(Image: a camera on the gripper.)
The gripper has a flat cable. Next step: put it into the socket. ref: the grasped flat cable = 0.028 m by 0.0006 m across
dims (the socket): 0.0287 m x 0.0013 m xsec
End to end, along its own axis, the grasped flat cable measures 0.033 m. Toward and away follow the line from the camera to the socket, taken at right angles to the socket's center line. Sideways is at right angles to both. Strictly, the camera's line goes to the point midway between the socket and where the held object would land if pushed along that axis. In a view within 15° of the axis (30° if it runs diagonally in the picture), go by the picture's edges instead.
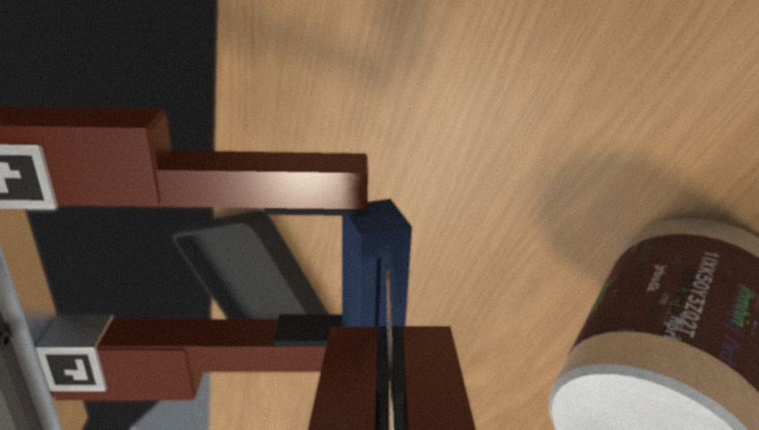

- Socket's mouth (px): (378, 304)
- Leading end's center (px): (390, 320)
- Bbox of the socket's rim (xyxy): [374, 258, 382, 346]
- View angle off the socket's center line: 42.3°
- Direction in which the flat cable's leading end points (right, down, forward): [0.01, -0.24, 0.97]
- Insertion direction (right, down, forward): [-0.33, -0.47, 0.82]
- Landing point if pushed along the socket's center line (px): (373, 290)
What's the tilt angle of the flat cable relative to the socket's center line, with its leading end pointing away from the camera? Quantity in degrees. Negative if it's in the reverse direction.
23.1
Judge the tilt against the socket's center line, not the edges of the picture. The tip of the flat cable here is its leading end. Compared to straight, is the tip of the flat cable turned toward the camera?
No
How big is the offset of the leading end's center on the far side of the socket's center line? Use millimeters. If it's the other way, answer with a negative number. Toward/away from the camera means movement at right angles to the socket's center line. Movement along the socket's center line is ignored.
-4.9
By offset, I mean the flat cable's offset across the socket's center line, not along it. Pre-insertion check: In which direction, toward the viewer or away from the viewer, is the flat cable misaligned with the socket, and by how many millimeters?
Toward the viewer, 4.9 mm
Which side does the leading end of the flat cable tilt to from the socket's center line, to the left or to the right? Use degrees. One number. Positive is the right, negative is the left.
11.3
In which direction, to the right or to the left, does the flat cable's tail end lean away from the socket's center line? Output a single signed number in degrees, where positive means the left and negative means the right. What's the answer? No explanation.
11.3
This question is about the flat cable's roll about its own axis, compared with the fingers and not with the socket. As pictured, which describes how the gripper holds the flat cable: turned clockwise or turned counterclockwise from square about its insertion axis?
It's held turned counterclockwise from square.
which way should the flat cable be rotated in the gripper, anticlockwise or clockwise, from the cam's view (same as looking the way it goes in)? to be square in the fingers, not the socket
clockwise
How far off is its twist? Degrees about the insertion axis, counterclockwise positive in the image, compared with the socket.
+2.0
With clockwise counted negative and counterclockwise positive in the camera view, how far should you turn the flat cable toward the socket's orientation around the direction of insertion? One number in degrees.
-2.0°
